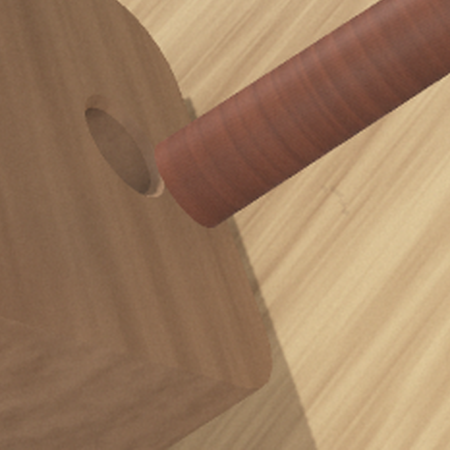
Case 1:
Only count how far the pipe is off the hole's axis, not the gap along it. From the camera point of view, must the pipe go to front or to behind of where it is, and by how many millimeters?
To behind, 16.2 mm
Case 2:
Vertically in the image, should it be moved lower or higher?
Higher
